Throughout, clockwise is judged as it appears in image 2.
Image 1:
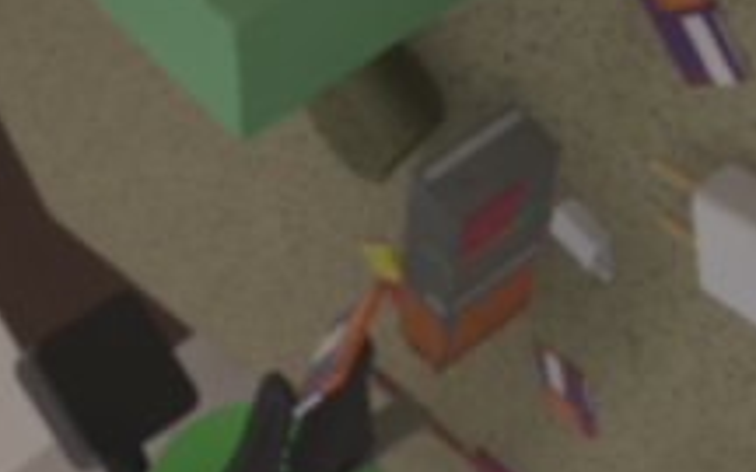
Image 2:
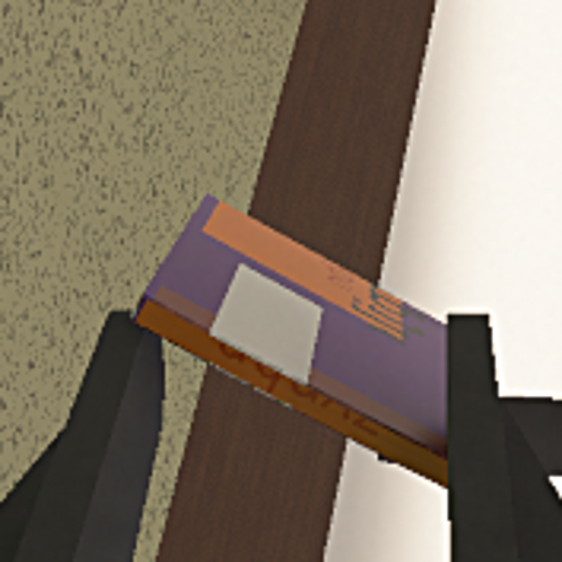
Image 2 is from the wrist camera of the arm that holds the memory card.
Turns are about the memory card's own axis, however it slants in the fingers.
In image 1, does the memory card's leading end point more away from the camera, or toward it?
Toward
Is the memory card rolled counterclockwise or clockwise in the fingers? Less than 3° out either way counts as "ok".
Clockwise
